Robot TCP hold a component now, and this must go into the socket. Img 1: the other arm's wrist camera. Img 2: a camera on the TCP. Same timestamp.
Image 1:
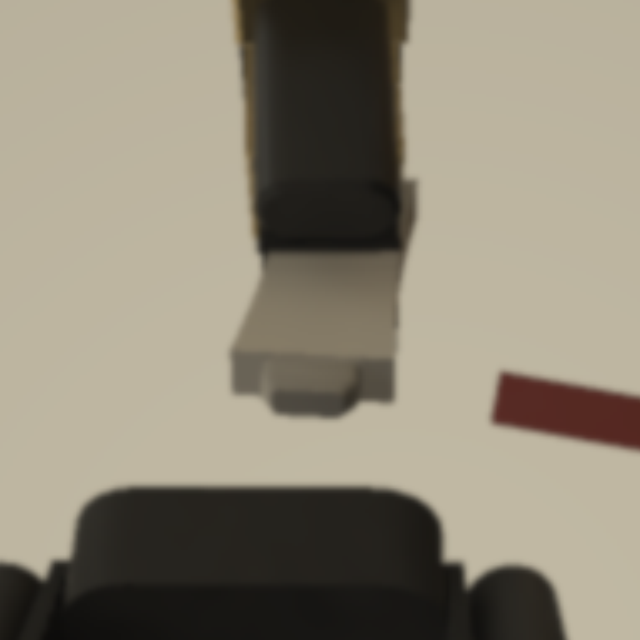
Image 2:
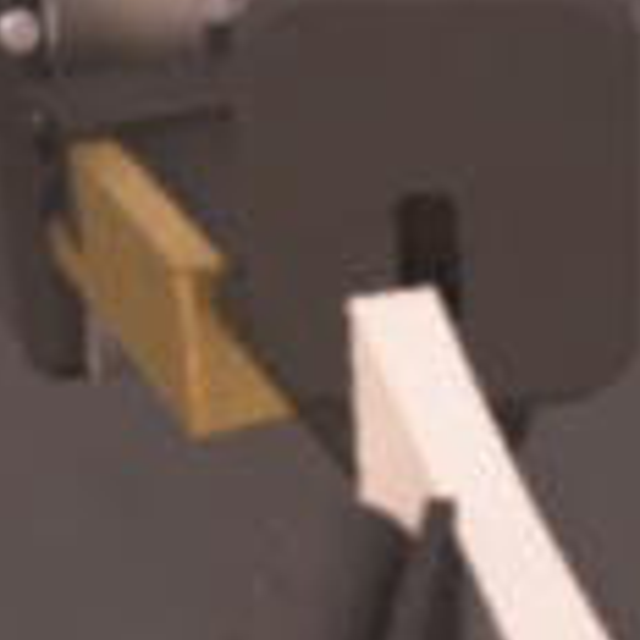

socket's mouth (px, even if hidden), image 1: [307, 569]
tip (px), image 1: [307, 404]
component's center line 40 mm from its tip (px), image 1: [335, 266]
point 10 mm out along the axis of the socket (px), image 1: [309, 507]
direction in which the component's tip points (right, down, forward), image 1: [-0.06, 0.67, -0.74]
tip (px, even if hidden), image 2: [378, 371]
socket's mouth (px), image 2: [428, 260]
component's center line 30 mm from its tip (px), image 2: [468, 567]
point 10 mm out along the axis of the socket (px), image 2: [428, 305]
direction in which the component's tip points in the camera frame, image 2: [-0.32, -0.59, 0.74]
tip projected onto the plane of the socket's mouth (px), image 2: [382, 256]
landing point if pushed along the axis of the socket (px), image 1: [302, 546]
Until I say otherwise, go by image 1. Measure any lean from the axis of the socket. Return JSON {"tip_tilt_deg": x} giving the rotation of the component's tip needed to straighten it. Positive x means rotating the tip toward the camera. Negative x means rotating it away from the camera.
{"tip_tilt_deg": -13}
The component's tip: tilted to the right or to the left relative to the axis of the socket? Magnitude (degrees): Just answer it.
left, 5°
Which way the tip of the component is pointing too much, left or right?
It points too much to the left.
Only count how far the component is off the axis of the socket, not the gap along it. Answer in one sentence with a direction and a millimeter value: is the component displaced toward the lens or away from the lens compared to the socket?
It is displaced 4.2 mm toward the lens.
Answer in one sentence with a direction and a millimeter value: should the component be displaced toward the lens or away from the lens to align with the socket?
It should be displaced 4.2 mm away from the lens.
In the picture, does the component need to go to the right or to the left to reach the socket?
It needs to go to the right.
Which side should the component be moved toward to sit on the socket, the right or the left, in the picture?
right
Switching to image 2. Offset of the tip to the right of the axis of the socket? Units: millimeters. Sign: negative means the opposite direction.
-4.3
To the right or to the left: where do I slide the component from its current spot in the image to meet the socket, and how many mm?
To the right, 4.3 mm
